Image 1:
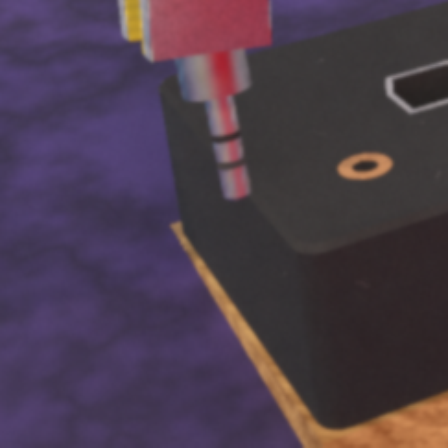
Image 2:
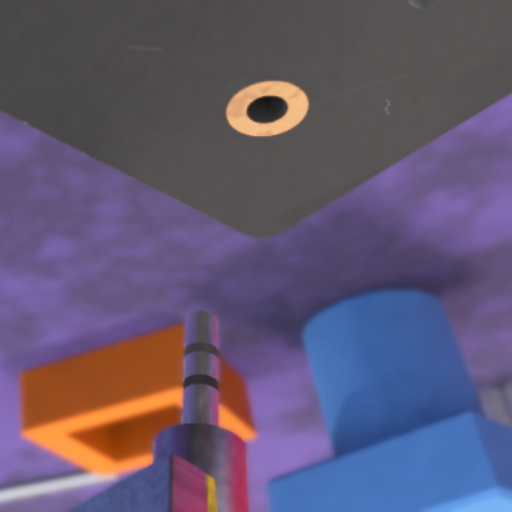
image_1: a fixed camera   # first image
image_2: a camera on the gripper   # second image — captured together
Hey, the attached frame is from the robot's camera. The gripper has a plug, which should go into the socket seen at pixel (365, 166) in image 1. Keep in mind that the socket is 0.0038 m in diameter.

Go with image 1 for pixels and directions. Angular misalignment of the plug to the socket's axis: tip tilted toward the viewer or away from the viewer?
toward

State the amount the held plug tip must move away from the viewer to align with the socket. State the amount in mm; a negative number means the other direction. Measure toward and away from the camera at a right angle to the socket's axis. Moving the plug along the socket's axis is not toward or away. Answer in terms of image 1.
+17.7

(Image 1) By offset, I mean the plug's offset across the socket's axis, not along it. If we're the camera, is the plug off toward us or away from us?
toward us

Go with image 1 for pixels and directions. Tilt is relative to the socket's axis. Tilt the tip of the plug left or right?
Left

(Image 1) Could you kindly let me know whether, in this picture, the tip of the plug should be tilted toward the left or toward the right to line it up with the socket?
The tip should be tilted toward the left.
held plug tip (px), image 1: [238, 197]
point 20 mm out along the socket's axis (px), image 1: [348, 32]
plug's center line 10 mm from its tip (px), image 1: [223, 120]
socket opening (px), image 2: [267, 109]
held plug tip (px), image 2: [202, 316]
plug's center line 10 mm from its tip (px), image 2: [200, 406]
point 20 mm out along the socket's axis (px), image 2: [309, 308]
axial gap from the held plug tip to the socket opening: 7.3 mm
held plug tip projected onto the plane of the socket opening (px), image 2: [195, 256]
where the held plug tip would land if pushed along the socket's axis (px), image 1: [246, 248]

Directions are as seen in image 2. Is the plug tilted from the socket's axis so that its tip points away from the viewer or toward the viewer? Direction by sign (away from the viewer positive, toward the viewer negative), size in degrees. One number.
+7
